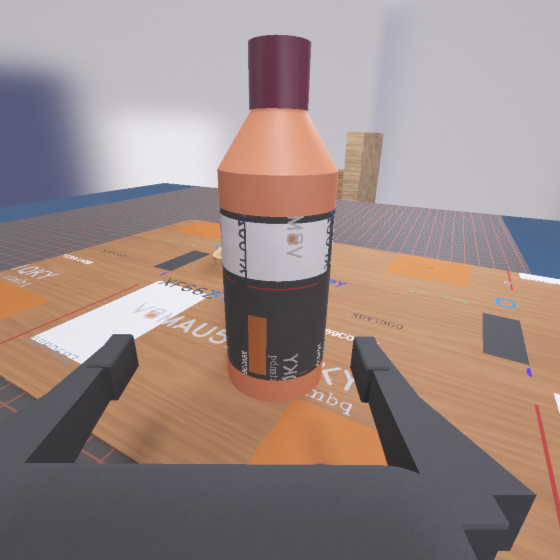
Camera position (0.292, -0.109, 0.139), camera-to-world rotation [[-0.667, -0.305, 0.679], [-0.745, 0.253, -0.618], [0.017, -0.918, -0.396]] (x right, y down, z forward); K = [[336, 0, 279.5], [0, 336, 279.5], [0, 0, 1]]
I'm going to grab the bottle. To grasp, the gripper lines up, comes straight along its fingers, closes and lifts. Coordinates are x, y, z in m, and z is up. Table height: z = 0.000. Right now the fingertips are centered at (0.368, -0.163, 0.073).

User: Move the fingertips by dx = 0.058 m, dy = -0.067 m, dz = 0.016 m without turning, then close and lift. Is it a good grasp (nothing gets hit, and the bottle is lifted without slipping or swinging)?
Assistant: Yes.

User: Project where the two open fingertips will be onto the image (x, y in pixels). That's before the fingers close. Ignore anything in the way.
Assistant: (215, 232) and (344, 234)

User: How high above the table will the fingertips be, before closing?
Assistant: 0.089 m

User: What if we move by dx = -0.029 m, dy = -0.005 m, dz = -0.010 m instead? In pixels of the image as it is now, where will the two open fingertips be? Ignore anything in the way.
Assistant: (195, 418) and (437, 419)

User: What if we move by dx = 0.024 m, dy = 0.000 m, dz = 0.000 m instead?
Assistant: (112, 321) and (299, 323)
